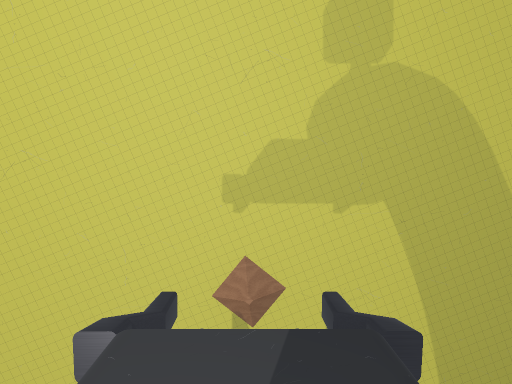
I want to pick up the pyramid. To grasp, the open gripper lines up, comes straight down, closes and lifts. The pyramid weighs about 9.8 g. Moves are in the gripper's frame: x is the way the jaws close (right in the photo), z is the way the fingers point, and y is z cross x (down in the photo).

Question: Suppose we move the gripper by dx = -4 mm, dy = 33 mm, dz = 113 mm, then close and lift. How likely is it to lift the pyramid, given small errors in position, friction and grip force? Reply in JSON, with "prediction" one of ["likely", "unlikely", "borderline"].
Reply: {"prediction": "unlikely"}

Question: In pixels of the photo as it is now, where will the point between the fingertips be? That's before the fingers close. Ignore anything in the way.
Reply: (245, 283)

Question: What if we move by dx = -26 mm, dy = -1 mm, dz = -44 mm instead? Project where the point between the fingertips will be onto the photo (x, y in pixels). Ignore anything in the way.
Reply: (180, 356)

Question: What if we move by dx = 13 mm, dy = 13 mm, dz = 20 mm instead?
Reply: (272, 310)
